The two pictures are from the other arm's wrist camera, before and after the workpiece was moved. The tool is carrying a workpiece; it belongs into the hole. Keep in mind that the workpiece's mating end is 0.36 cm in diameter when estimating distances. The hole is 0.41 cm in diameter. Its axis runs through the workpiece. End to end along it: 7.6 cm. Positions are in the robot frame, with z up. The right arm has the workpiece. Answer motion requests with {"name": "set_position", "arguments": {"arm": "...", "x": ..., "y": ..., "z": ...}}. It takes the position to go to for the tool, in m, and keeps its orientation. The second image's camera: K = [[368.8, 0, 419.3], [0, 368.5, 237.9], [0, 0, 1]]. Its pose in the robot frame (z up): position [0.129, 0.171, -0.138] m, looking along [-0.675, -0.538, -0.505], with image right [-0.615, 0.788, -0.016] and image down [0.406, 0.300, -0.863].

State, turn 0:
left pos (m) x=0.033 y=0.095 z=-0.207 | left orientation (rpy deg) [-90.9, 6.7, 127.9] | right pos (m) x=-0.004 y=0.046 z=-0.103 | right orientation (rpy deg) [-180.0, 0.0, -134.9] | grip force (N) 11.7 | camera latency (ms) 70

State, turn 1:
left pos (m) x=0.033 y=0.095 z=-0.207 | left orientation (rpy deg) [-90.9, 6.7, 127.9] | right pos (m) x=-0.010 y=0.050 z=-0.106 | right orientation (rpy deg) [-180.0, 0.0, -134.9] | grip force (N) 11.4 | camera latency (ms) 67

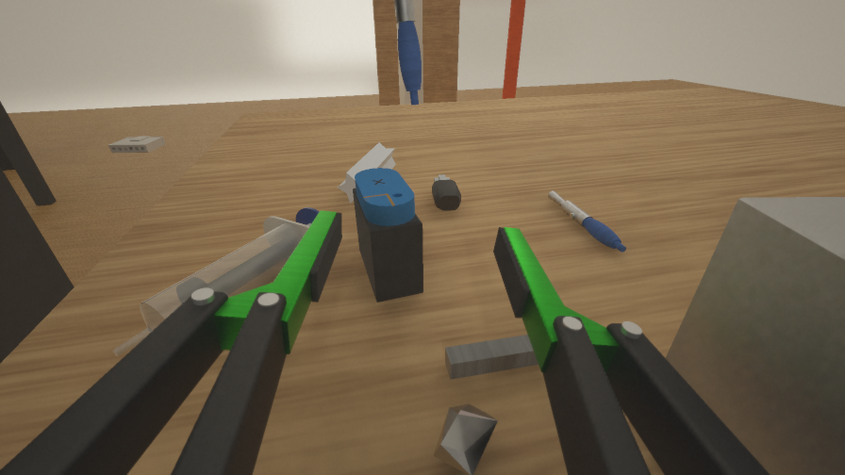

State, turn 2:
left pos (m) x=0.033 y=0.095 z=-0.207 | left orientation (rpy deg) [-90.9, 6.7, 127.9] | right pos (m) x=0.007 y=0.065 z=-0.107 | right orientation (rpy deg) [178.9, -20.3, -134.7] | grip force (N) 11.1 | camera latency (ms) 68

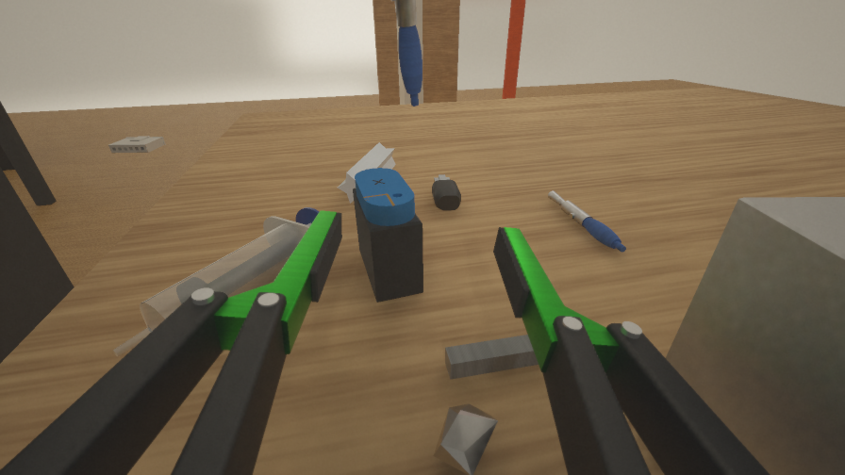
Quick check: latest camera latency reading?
68 ms

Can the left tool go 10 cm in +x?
{"name": "set_position", "arguments": {"arm": "left", "x": 0.133, "y": 0.095, "z": -0.207}}

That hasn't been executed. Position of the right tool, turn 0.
x=-0.004 y=0.046 z=-0.103
